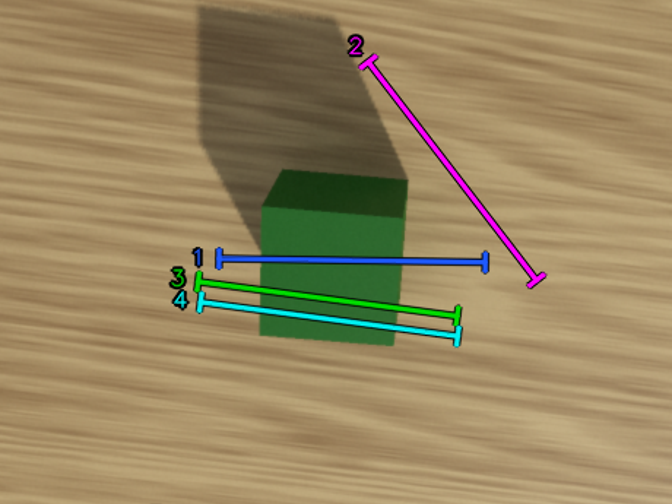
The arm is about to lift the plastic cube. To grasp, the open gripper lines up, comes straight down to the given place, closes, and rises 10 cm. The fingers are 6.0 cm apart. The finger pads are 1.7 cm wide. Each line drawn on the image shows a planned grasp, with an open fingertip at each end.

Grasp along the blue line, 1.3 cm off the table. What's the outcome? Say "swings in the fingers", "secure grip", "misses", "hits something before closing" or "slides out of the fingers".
secure grip
